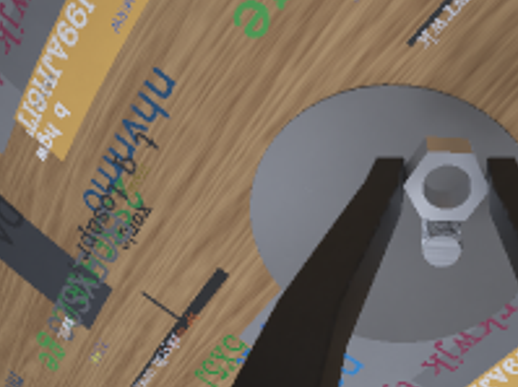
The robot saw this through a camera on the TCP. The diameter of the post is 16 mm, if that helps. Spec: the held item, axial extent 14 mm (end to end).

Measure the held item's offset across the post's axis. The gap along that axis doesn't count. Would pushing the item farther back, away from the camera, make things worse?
No
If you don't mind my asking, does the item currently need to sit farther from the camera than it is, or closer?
farther
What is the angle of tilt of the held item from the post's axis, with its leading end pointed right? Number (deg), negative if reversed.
-5
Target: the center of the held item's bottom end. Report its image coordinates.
x=443, y=170
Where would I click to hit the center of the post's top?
x=441, y=251
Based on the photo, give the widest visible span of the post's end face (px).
37 px
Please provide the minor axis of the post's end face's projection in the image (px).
31 px
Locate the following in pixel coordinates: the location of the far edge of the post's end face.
x=441, y=266
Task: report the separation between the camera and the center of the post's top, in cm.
22.7 cm
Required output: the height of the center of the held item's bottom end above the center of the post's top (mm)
3 mm
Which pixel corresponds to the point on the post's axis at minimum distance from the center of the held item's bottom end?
x=441, y=255
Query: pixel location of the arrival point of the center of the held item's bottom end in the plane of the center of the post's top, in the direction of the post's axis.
x=443, y=167
